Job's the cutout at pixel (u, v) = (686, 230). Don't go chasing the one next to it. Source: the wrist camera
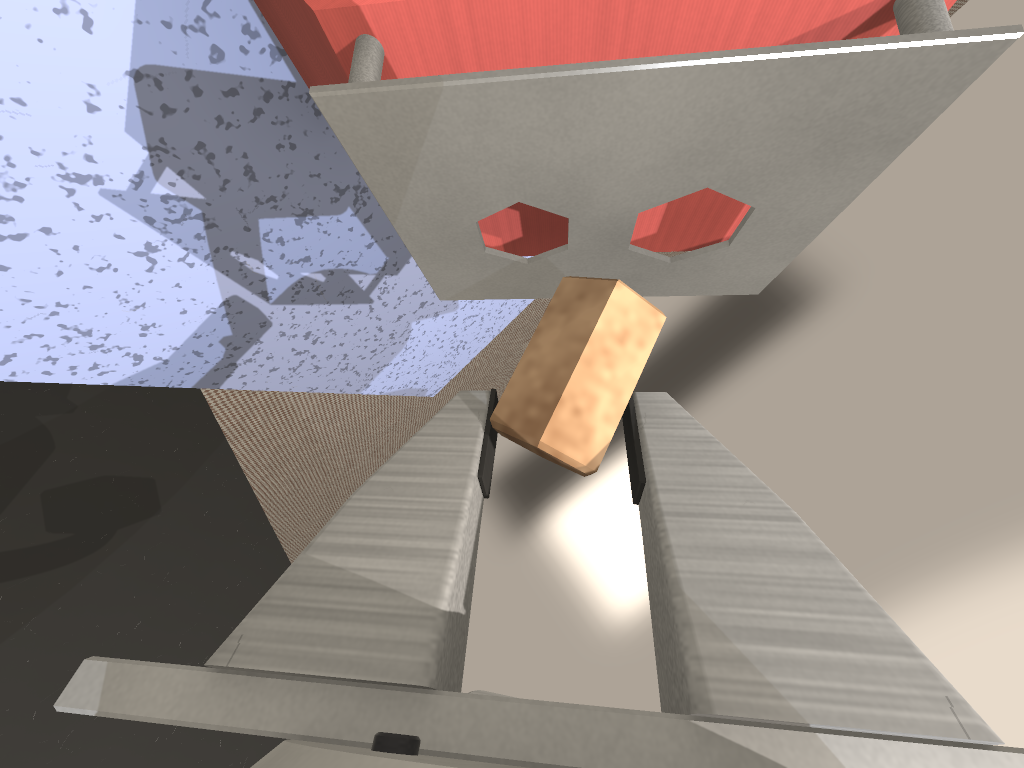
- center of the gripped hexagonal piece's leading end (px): (611, 305)
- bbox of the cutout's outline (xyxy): [629, 190, 751, 261]
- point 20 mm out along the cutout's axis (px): (693, 310)
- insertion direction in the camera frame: [0.04, -0.97, 0.25]
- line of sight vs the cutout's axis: 57°
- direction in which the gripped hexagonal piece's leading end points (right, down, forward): [0.45, -0.88, 0.18]
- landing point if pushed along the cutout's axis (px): (609, 235)

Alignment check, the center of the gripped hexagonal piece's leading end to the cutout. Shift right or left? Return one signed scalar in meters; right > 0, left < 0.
0.0170

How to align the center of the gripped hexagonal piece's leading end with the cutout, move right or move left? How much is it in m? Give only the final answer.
0.0170 m right

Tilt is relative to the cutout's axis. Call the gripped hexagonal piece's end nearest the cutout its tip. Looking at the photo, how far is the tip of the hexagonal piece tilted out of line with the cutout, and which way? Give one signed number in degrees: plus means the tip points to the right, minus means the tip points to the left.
24°
